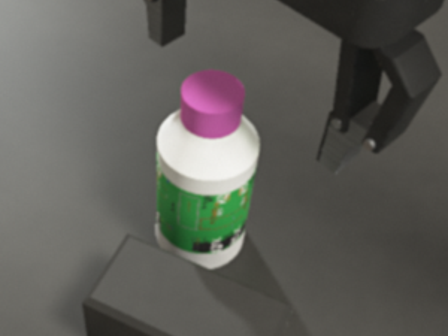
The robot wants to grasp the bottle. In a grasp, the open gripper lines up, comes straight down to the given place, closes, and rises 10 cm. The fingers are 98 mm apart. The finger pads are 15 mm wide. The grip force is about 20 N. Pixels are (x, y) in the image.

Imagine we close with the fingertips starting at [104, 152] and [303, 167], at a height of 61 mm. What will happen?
It's held firmly, and lifts cleanly.
